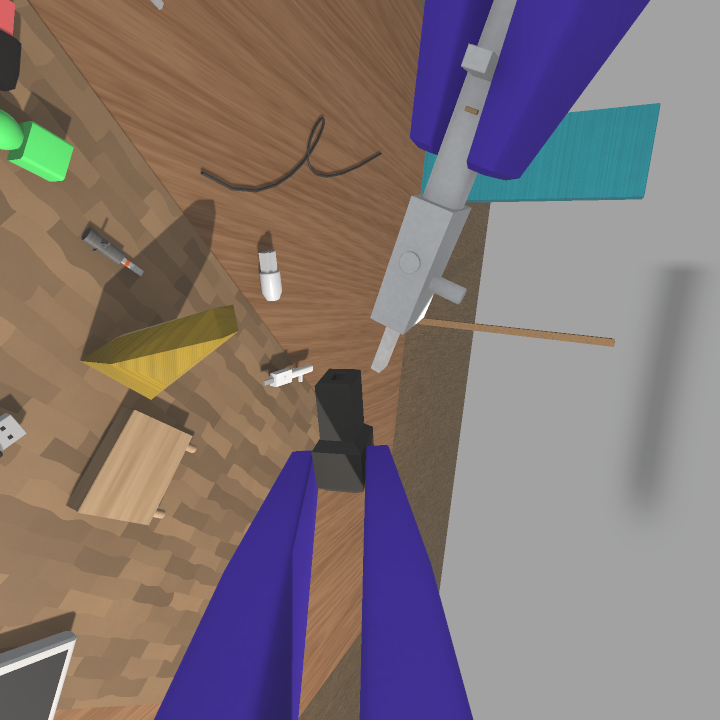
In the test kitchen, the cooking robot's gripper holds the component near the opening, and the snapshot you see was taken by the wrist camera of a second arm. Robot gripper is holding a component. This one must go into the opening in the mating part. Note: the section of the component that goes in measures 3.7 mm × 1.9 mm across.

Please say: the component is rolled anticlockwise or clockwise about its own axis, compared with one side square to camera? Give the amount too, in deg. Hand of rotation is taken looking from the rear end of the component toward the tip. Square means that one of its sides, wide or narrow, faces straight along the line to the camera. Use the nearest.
clockwise, 14°
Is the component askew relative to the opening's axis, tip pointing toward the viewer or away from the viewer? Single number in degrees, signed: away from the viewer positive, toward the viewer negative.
+14
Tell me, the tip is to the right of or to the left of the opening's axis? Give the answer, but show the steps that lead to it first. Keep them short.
Tip at (378,367), opening at (338,376)
Gap along the axis ≈ 2.1 mm
Pushed straight in, it lands at (379,377)
Its miss has a component of 40.7 px to the right
Scale that way ≈ 5.15 px/mm
Offset = 40.7 / 5.15 = 7.9 mm
Answer: right
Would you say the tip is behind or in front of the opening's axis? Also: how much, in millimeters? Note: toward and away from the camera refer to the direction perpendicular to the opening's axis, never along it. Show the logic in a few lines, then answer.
Tip at (378,367), opening at (338,376)
Gap along the axis ≈ 2.1 mm
Pushed straight in, it lands at (379,377)
Its miss has a component of 4.3 px toward the viewer
Scale that way ≈ 1.84 px/mm
Offset = 4.3 / 1.84 = 2.3 mm
Answer: in front, 2.3 mm
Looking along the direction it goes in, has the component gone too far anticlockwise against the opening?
No
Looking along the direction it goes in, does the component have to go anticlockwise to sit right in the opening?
Yes
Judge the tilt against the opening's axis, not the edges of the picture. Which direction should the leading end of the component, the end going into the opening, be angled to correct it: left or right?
right
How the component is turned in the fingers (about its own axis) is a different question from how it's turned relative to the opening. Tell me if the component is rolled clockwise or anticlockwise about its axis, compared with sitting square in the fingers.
anticlockwise
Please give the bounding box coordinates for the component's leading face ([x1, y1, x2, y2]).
[370, 361, 387, 373]
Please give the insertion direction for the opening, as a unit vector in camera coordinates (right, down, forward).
[0.06, 0.95, 0.31]
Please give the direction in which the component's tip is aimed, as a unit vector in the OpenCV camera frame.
[-0.29, 0.81, 0.51]
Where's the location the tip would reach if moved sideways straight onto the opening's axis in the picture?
(337,365)
